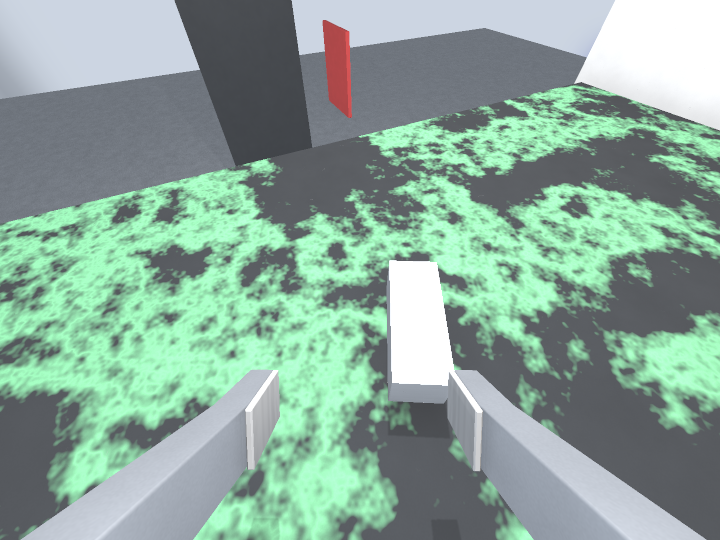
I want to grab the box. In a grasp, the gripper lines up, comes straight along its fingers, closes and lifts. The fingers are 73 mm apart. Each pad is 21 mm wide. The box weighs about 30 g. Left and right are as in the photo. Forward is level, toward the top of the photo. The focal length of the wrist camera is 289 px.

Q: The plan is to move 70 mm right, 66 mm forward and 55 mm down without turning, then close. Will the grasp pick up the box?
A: No

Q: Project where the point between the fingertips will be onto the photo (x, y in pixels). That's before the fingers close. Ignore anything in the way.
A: [459, 322]
